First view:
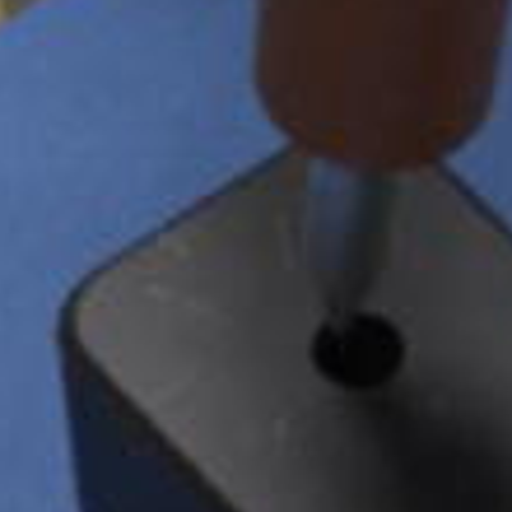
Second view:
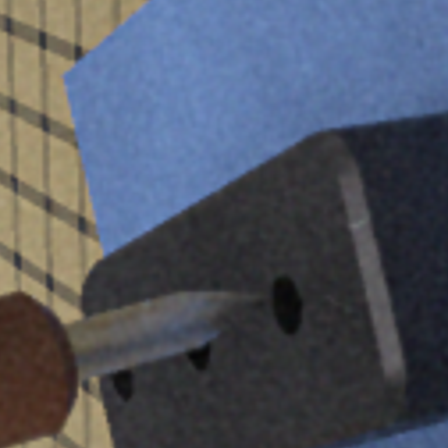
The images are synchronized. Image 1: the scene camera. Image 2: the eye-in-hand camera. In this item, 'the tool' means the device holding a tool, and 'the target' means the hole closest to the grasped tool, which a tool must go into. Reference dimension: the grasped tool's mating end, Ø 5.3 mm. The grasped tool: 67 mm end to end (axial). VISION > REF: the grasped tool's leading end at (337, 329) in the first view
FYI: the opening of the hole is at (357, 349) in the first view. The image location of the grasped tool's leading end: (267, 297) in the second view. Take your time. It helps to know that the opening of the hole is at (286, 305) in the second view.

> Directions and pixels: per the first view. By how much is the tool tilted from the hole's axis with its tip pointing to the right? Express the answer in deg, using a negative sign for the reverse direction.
-6

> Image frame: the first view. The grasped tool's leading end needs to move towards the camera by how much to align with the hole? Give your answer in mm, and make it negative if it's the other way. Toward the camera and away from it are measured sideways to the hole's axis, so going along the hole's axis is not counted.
0
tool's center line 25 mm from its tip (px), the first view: (376, 53)
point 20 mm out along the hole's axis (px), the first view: (353, 136)
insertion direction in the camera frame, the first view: [0.00, 0.50, 0.87]
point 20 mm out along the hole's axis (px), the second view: (90, 341)
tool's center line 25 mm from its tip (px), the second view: (17, 367)
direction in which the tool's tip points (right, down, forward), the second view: [0.92, -0.27, 0.28]
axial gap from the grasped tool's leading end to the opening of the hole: 2 mm
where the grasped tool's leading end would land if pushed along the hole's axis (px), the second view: (287, 293)
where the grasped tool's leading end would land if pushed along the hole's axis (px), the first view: (338, 350)

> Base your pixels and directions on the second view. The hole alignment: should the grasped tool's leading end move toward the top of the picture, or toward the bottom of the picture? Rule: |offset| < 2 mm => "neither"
neither
